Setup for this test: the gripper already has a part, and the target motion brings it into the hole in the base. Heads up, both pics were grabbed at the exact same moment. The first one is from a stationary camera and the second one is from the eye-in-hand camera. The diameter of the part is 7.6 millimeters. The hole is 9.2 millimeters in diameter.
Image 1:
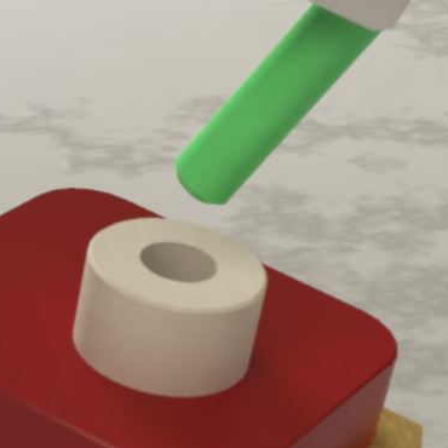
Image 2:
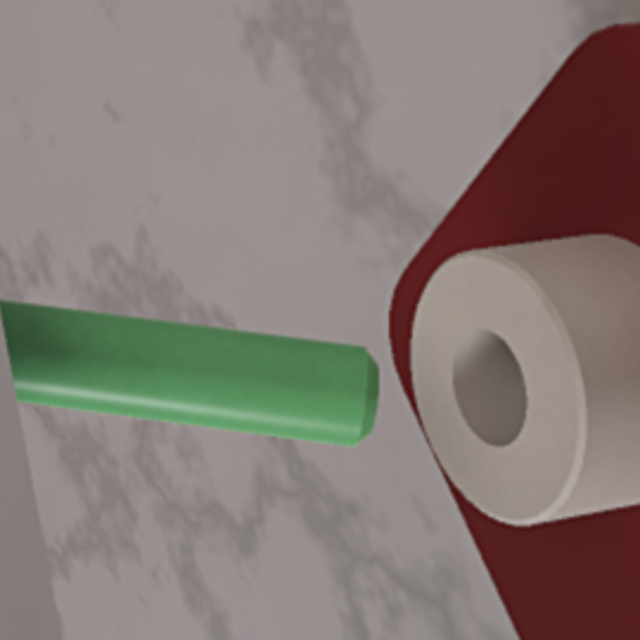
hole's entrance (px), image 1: [178, 261]
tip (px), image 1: [195, 186]
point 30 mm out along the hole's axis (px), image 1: [227, 25]
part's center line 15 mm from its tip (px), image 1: [278, 93]
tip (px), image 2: [372, 398]
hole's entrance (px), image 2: [488, 387]
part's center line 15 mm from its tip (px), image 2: [172, 371]
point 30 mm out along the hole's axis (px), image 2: [134, 444]
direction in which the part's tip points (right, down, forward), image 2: [0.99, 0.12, -0.12]
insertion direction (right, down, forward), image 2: [0.95, -0.09, 0.31]
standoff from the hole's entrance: 0.010 m
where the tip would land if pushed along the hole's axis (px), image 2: [488, 379]
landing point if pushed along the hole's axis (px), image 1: [179, 264]
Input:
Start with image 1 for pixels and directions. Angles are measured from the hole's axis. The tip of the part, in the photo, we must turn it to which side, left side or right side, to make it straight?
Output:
right
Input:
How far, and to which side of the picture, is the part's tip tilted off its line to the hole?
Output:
27.4° to the left
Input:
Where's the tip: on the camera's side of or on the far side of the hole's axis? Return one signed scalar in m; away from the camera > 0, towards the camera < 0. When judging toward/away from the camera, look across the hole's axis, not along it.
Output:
-0.001
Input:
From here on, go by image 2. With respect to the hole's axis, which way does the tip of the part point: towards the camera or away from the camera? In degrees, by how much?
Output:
22.0° towards
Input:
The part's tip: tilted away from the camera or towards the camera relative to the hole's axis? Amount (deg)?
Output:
22.0° towards
